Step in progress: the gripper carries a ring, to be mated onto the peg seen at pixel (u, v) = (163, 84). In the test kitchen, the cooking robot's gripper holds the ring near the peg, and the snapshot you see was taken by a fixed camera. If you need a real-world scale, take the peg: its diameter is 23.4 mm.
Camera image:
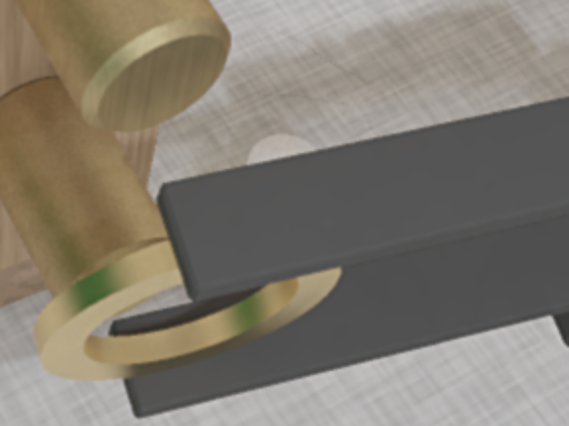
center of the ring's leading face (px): (182, 290)
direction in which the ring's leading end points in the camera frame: [-0.28, -0.87, 0.42]
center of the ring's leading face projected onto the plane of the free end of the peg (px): (142, 221)
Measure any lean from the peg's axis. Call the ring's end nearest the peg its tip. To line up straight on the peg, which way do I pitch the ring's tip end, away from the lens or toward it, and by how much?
Away from the lens, 2.4°
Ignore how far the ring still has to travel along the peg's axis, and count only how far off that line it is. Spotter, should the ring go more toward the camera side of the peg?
Yes
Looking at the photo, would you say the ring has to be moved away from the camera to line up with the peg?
No
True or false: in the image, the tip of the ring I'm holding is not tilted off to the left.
True
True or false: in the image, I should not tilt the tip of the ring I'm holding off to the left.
False
